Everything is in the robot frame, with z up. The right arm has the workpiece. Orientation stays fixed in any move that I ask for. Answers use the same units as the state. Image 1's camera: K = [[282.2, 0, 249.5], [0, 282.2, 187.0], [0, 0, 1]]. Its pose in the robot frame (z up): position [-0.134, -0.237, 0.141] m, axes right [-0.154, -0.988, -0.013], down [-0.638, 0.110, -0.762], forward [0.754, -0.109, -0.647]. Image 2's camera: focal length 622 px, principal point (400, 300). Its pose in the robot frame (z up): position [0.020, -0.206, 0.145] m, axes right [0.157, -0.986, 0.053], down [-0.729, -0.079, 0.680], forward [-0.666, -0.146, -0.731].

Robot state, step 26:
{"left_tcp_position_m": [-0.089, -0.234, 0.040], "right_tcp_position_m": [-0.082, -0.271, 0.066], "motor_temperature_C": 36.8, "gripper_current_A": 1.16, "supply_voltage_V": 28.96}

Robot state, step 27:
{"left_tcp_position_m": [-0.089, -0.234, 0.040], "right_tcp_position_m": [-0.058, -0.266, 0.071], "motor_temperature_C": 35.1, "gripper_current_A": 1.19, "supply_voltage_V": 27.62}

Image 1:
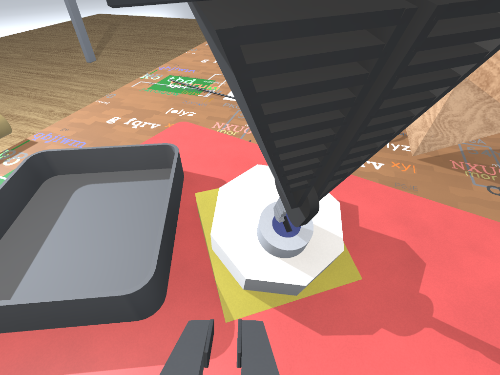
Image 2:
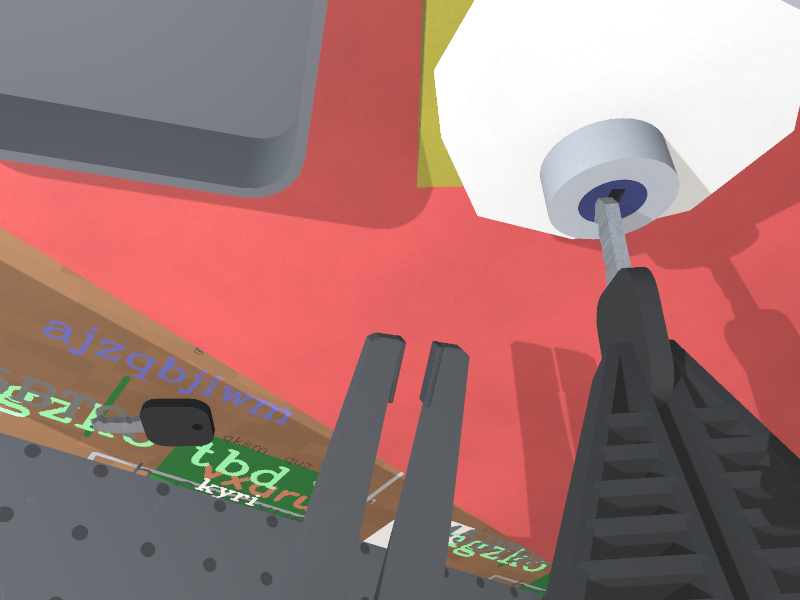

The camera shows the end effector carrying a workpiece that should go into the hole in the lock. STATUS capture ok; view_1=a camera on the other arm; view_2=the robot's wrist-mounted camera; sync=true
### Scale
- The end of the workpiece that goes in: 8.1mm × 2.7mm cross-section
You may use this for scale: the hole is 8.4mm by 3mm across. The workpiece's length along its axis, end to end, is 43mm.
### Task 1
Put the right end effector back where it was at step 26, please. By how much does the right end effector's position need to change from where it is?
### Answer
[-0.024, -0.005, -0.005]
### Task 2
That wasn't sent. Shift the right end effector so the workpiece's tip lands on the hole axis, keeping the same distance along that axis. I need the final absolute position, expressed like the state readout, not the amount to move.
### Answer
[-0.061, -0.270, 0.070]
